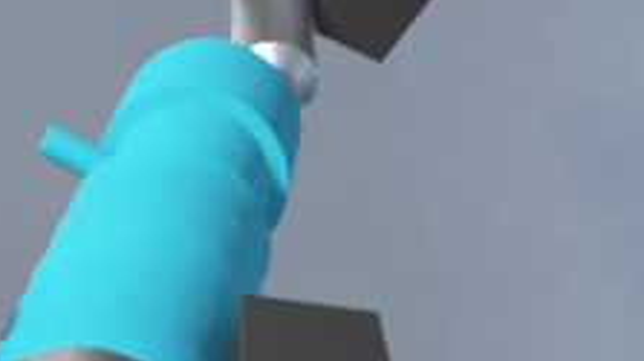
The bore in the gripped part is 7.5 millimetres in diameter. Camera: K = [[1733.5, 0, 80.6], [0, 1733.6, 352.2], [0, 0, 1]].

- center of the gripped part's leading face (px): [211, 125]
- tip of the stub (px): [273, 91]
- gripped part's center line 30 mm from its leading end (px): [149, 288]
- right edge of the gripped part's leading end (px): [301, 128]
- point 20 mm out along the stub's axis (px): [275, 218]
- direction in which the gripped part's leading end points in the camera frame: [0.19, -0.44, 0.88]
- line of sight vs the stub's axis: 26°
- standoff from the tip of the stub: 6.7 mm
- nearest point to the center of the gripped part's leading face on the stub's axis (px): [274, 130]
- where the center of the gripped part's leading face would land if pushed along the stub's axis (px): [213, 85]
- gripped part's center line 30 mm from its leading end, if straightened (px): [199, 349]

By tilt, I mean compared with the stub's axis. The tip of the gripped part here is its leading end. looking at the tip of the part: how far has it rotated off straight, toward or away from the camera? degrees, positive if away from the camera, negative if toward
+8°

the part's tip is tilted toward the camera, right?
no
